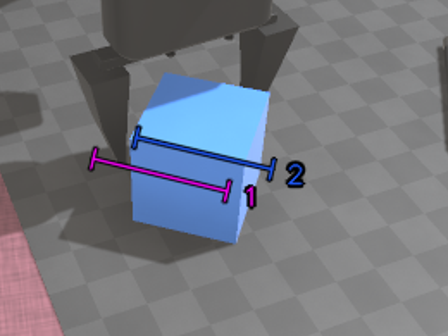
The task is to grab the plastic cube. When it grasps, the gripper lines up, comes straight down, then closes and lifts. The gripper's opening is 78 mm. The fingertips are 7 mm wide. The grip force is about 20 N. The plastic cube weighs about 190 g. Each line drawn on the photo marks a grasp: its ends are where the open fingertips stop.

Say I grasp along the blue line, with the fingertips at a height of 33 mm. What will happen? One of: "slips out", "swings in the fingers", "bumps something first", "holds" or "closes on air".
holds
